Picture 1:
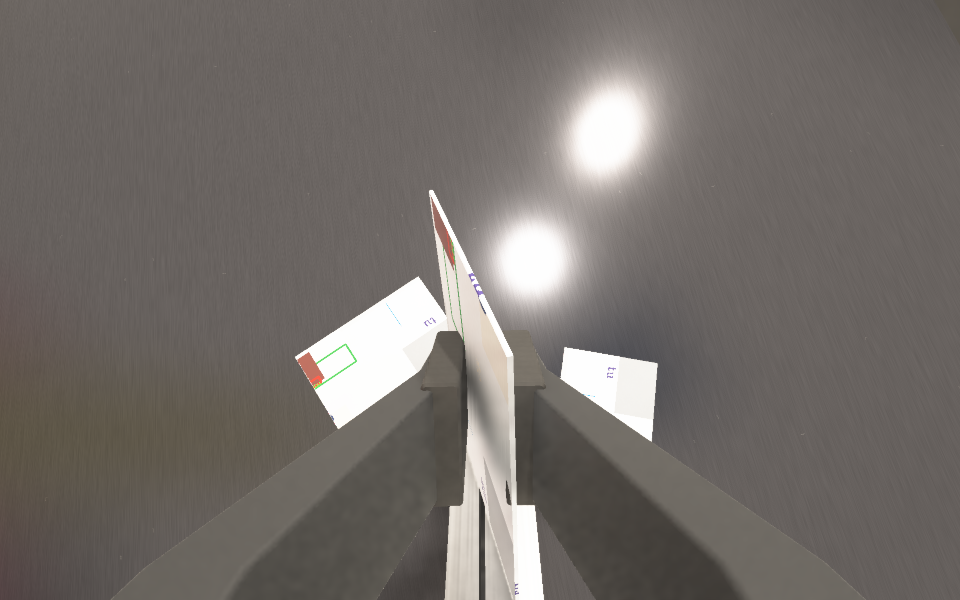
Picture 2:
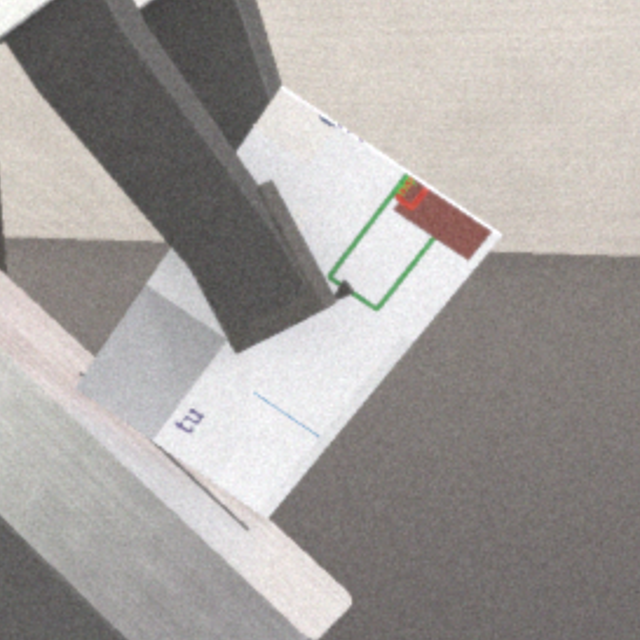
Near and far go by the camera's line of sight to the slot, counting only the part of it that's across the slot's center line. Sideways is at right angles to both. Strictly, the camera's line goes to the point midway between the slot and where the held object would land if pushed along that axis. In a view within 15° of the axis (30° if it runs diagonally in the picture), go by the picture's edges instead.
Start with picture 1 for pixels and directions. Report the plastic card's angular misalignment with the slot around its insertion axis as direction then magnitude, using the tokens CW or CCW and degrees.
CCW 16
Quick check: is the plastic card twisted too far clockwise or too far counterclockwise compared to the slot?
counterclockwise
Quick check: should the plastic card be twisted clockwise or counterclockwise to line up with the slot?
clockwise
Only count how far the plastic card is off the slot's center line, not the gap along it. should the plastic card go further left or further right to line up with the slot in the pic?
further left
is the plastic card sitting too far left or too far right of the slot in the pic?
too far right
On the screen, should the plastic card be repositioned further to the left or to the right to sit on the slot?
It should be repositioned further to the left.
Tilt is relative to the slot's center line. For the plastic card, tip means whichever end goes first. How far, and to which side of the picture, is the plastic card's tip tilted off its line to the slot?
3° to the right
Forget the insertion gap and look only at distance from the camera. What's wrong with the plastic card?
Too far from the camera.
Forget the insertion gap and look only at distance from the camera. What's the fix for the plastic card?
Move it toward the camera.
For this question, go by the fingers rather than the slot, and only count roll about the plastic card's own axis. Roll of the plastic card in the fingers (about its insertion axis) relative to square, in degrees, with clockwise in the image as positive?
-16°
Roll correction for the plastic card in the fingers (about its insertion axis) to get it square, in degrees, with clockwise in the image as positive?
16°
